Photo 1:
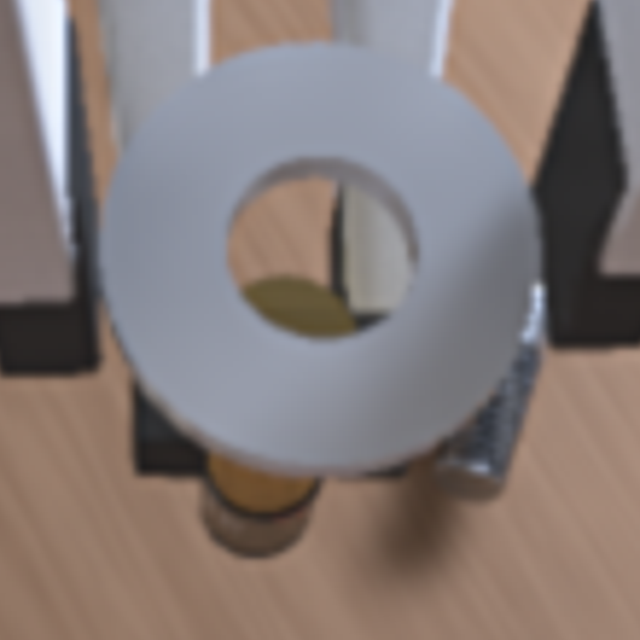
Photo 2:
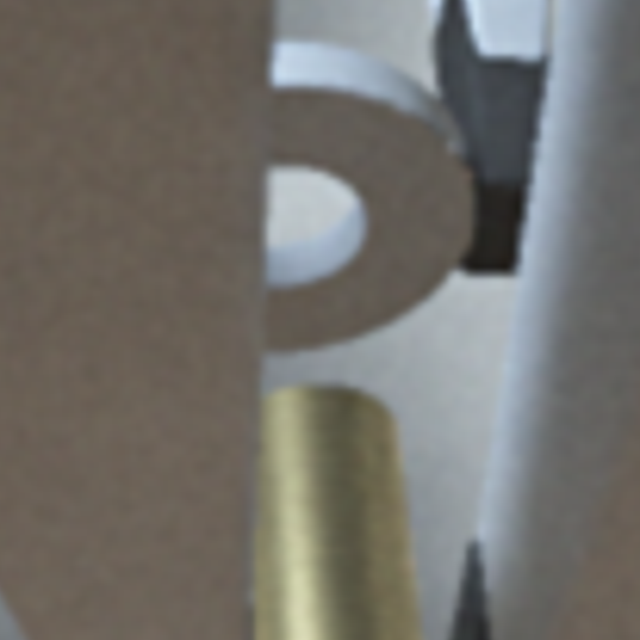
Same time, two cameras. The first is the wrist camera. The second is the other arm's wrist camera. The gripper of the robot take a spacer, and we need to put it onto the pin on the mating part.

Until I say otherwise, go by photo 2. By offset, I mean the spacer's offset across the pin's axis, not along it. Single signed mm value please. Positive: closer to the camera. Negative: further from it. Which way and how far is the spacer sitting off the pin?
1.1
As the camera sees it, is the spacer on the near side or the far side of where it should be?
the near side
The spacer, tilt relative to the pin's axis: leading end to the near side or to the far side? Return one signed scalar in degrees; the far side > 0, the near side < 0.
1
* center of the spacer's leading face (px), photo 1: [316, 266]
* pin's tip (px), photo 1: [285, 346]
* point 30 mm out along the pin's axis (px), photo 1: [301, 257]
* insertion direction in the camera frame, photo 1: [-0.02, 0.29, 0.96]
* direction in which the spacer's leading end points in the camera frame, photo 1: [-0.04, 0.31, 0.95]
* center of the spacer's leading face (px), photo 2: [280, 228]
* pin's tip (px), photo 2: [315, 438]
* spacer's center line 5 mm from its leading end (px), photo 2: [276, 190]
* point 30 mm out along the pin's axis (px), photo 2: [293, 190]
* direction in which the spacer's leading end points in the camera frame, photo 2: [0.06, 0.87, -0.49]
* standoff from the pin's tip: 23.8 mm
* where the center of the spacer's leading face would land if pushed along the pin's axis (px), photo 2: [296, 431]
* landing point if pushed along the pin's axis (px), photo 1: [301, 336]
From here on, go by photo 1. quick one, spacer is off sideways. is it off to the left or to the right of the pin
to the right
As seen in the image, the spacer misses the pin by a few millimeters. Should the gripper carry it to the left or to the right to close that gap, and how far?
To the left, 1.6 mm
